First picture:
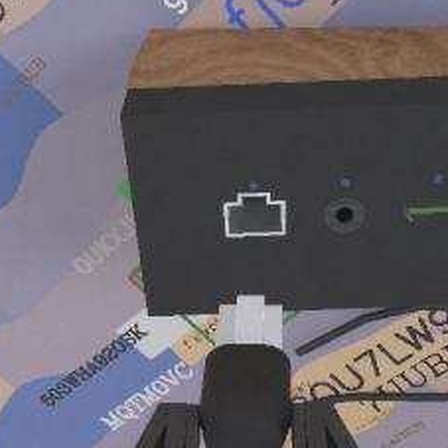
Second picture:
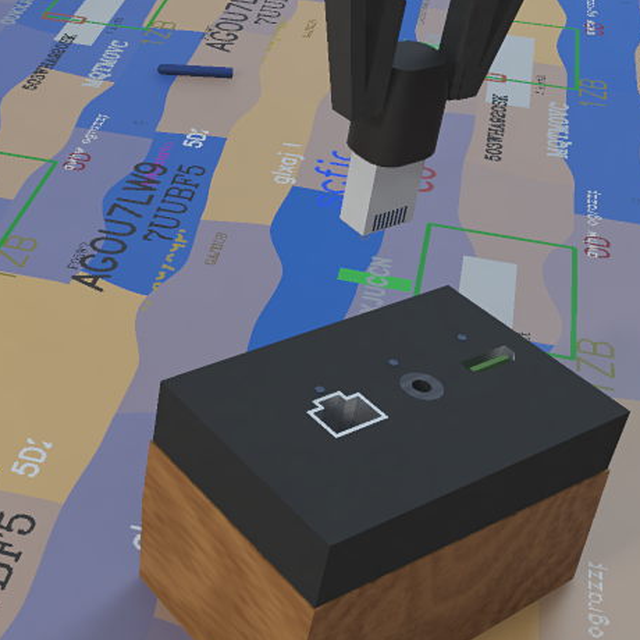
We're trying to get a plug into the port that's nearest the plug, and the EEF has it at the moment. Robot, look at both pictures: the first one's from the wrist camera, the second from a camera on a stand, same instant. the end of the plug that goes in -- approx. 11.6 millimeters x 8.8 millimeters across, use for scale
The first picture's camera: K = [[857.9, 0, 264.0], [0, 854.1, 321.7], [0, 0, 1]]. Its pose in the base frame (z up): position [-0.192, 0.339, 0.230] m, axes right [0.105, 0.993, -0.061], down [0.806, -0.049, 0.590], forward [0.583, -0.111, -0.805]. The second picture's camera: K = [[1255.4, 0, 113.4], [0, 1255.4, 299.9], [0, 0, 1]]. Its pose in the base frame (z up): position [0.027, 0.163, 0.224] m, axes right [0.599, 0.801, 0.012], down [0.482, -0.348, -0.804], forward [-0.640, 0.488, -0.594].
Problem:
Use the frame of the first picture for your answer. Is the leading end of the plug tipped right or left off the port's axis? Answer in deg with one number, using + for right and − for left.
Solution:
3
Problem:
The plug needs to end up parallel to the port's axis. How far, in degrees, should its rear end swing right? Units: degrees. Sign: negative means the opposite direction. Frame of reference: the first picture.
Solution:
3
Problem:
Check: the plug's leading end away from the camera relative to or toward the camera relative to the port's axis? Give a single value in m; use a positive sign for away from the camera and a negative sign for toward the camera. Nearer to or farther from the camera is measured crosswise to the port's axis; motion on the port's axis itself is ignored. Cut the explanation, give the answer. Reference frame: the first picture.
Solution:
-0.0032
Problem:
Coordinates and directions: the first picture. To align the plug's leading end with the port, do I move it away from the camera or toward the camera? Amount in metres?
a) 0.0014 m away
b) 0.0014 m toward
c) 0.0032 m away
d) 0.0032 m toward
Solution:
c
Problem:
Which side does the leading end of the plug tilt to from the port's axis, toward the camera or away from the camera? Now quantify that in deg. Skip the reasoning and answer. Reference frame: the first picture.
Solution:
1° toward
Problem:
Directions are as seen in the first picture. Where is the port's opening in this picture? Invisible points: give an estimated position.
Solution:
(254, 218)
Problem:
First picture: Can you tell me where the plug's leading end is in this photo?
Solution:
(251, 318)
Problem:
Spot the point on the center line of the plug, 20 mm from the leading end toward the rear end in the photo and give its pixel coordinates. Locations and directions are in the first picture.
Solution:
(246, 388)
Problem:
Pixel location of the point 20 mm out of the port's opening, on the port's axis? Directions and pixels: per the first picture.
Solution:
(256, 264)
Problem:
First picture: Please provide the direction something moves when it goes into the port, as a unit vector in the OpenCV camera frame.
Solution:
[-0.02, -0.59, 0.81]
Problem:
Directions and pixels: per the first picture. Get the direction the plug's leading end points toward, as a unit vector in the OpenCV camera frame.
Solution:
[0.02, -0.60, 0.80]
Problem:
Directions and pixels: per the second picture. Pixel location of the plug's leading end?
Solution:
(375, 220)
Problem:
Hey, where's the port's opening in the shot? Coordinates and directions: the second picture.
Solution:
(347, 414)
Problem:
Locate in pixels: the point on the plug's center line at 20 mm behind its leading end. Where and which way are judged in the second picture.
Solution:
(395, 123)
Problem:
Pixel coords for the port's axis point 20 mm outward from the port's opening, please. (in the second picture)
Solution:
(366, 334)
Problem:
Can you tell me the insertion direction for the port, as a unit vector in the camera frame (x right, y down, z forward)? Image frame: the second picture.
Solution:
[-0.08, 0.83, 0.56]
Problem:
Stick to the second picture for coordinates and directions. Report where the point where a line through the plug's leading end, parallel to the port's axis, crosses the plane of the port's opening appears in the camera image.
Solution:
(332, 407)
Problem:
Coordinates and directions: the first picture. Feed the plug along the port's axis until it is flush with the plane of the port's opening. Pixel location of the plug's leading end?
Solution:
(249, 207)
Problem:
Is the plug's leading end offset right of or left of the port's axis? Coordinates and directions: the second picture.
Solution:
Left
